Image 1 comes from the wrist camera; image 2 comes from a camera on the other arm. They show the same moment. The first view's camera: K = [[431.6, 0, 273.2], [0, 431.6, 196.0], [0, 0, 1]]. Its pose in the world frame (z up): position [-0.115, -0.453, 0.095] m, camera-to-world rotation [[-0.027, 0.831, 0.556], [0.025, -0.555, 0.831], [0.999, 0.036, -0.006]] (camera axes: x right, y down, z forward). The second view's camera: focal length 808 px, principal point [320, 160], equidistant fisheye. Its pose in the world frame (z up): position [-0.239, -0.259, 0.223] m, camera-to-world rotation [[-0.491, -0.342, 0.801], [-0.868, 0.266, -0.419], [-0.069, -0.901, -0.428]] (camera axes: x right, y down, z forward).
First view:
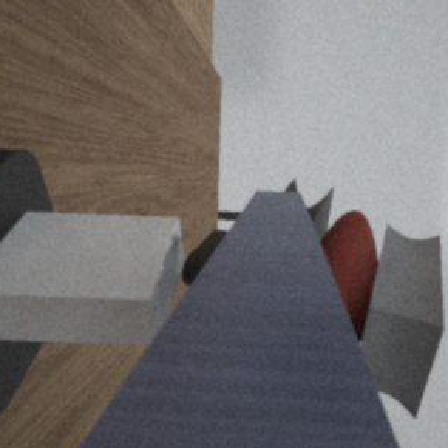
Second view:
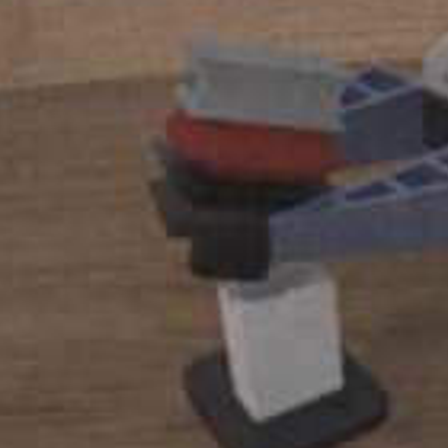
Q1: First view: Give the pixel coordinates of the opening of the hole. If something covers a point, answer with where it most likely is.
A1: [170, 276]

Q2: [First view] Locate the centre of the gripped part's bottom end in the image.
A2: [201, 255]

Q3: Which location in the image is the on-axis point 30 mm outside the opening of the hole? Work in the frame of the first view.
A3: [264, 280]

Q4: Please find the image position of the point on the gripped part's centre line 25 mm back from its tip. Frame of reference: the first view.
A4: [267, 272]

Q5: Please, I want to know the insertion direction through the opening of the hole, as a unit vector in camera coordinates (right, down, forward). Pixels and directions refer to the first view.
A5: [-1.00, -0.04, 0.01]

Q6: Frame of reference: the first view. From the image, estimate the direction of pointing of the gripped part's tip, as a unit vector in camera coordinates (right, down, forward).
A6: [-0.94, -0.21, 0.26]

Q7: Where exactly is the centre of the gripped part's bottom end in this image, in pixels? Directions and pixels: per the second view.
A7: [227, 273]

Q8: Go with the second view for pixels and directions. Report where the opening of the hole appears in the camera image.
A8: [275, 281]

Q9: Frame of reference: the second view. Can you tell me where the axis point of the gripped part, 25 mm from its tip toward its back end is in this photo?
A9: [239, 208]

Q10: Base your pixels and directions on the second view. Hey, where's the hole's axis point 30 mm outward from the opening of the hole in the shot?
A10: [267, 208]

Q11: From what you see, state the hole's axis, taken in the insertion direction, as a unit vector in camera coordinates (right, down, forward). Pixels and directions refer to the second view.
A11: [0.07, 0.90, 0.43]

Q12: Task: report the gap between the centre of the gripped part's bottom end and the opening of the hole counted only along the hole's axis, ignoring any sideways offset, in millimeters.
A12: 7.0 mm

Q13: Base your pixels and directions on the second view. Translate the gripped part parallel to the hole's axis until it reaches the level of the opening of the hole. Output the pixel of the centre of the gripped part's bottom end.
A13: [230, 289]

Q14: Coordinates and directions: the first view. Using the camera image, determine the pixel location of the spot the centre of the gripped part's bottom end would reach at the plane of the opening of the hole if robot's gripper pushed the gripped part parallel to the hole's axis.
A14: [181, 254]

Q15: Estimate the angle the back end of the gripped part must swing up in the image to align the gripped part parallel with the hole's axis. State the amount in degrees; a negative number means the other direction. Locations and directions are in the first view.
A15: 12.2

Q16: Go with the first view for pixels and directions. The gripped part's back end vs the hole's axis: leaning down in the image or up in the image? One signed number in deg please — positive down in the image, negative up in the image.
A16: 12.2

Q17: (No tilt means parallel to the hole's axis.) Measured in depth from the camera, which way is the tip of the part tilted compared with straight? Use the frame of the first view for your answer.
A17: Away from the camera

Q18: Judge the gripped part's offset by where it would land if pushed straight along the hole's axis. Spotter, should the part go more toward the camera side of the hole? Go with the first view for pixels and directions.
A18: Yes

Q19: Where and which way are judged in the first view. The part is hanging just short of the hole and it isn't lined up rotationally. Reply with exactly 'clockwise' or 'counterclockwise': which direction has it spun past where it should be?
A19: clockwise

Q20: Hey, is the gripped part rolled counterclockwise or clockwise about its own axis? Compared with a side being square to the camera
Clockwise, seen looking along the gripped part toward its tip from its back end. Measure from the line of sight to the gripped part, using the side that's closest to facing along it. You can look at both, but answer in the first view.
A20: Counterclockwise

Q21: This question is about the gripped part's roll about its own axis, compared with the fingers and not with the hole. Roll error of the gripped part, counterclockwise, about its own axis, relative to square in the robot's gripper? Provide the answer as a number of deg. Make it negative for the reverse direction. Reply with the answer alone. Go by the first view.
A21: -10.4
